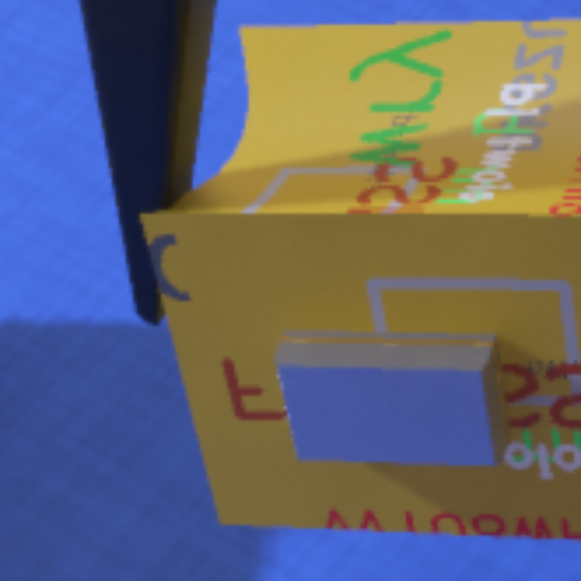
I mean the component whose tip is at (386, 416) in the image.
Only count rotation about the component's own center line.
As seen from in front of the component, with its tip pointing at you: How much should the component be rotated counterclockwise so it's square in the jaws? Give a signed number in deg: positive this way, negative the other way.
-16.9
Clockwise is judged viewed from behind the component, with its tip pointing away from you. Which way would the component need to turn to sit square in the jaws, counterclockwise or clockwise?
Counterclockwise
